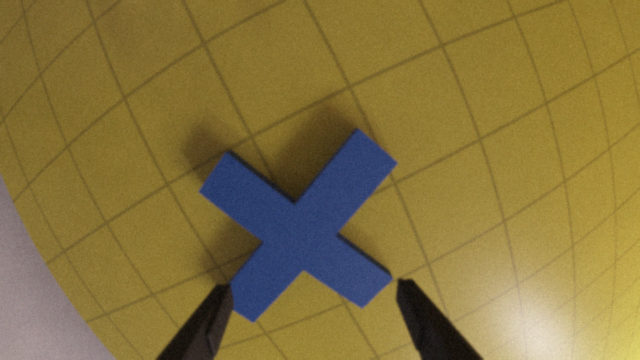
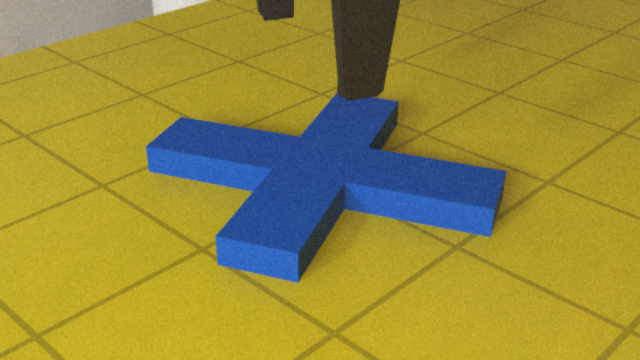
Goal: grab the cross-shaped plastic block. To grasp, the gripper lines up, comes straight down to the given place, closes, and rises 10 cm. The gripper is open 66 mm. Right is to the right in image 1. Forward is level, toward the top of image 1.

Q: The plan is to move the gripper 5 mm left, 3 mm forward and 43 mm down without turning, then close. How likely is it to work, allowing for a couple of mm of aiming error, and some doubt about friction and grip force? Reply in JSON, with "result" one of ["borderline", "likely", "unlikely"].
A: {"result": "borderline"}
